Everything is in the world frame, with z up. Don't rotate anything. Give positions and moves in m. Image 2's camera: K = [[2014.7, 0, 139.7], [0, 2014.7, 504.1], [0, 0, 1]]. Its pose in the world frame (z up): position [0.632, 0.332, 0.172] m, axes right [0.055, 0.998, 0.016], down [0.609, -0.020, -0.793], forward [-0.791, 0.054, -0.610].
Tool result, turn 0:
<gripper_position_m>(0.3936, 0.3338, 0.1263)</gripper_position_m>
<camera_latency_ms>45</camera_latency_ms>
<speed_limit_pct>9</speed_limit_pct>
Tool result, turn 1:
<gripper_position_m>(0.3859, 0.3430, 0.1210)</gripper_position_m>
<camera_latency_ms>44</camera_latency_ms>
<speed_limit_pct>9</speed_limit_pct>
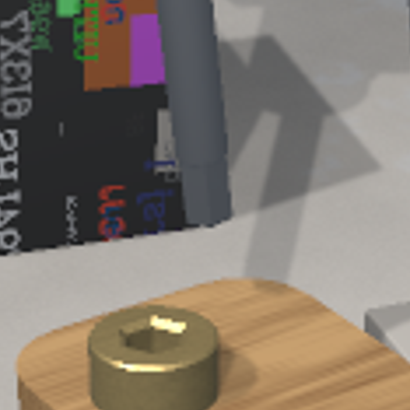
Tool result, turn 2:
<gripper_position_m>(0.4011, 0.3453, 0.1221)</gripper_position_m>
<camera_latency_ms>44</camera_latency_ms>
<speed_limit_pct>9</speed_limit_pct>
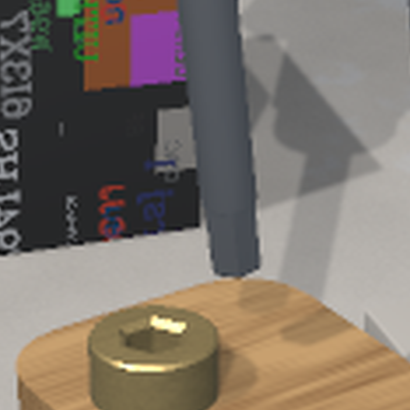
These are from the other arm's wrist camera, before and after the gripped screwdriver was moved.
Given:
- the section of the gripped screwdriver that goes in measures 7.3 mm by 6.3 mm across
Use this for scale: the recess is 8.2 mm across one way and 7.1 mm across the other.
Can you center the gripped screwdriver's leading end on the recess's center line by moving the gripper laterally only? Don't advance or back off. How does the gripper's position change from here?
(0.0068, -0.0115, 0.0000)

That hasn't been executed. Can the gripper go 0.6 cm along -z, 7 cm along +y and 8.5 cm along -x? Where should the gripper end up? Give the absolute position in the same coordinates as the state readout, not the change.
(0.3161, 0.4153, 0.1161)
